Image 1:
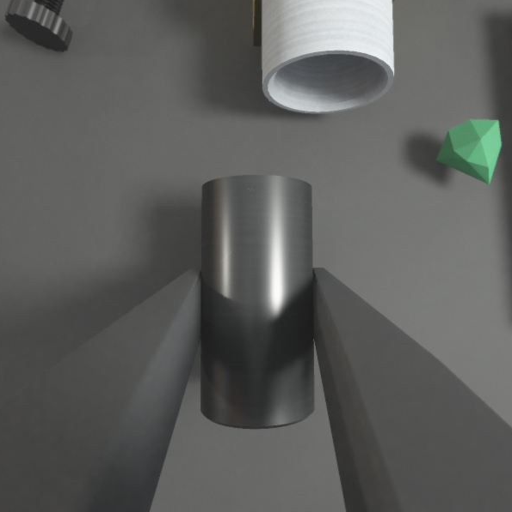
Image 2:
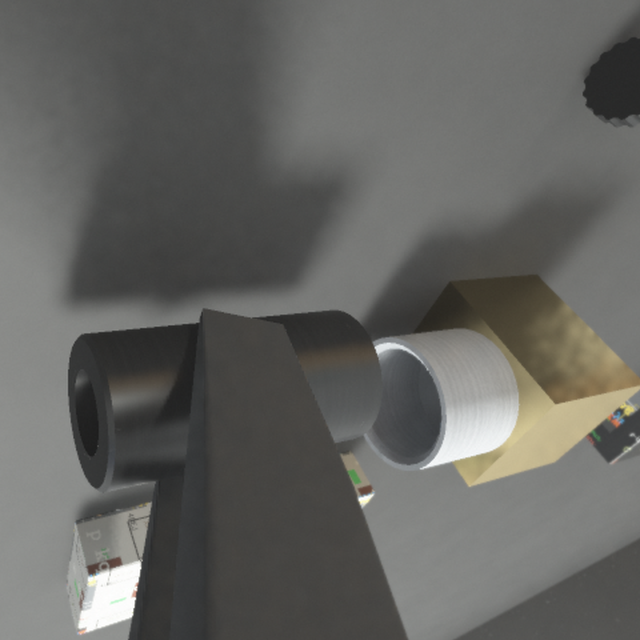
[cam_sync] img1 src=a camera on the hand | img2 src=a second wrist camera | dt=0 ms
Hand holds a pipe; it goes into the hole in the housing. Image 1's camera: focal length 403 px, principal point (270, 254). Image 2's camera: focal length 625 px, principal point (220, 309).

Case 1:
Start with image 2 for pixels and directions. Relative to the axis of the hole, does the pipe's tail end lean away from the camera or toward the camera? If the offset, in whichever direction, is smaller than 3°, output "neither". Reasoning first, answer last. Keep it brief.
If it were straight, the pipe would be seen about 53° from end-on
It's seen about 53° from end-on
Its tail end leans 53 - 53 = 0°
So: neither
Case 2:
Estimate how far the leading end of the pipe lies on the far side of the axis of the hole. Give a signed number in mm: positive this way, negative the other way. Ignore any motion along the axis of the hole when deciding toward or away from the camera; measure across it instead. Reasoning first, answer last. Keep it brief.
Image 2: tip at (338, 374), hole at (394, 403)
Image 1: tip at (257, 189), hole at (326, 87)
Let g be the gap along the axis, d the offset away from image 2's camera, and s the offset downward in image 2
s ≈ -10.2 mm
In image 2 it looks 11.6 mm out along the axis: 0.76 g + 0.65 d + 0.02 s = 11.6
In image 1 it looks -20.5 mm across the axis (right is positive): 0.73 d + 0.69 s = -20.5
Solving: g = 31.3 mm, d = -18.4 mm
So: -18.4
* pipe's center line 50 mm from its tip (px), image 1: (257, 362)
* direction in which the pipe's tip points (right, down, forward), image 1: [-0.01, -1.00, 0.07]
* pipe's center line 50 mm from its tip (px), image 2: (147, 403)
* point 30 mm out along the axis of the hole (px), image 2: (310, 419)
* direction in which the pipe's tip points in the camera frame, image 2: [0.89, -0.08, 0.45]
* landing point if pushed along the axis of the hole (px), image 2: (433, 359)
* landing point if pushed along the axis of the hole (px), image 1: (256, 83)
